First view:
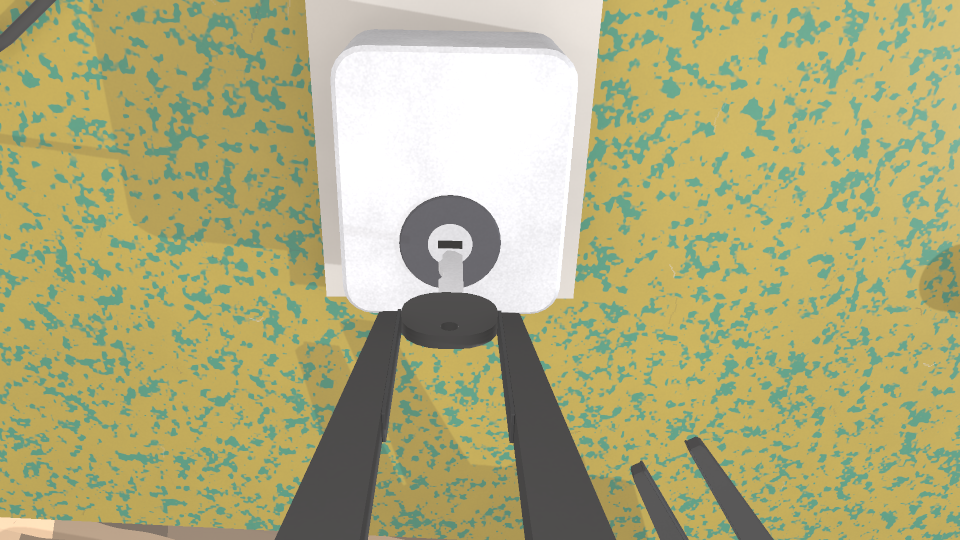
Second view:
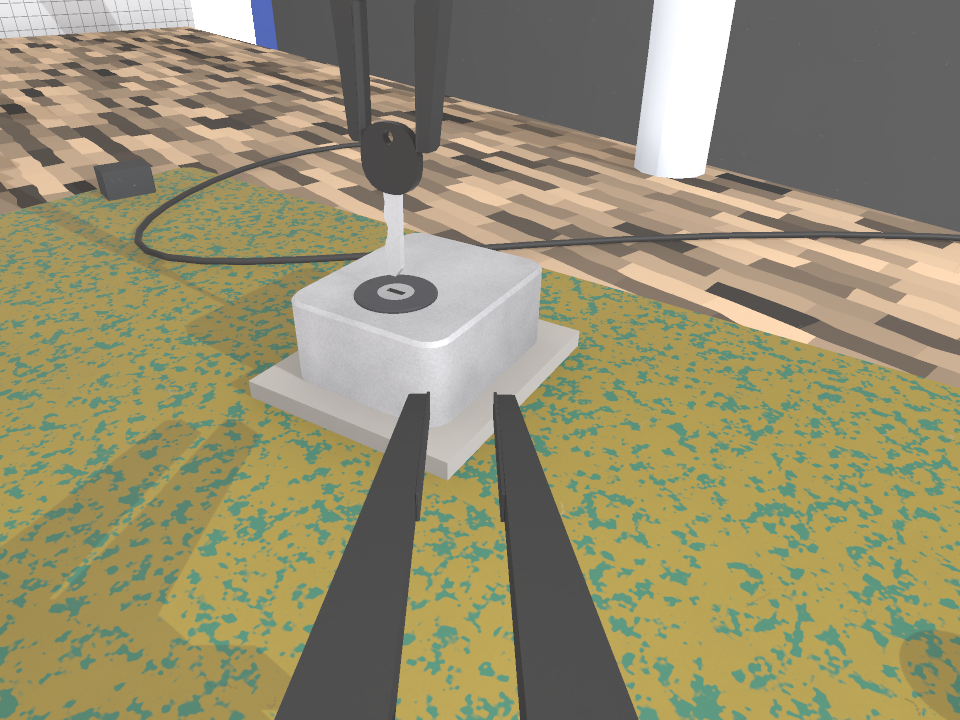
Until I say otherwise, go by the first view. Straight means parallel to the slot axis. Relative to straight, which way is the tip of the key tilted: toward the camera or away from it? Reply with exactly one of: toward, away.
away
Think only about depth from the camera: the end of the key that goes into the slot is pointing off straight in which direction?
Away from the camera
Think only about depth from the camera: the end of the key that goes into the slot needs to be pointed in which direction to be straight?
Toward the camera
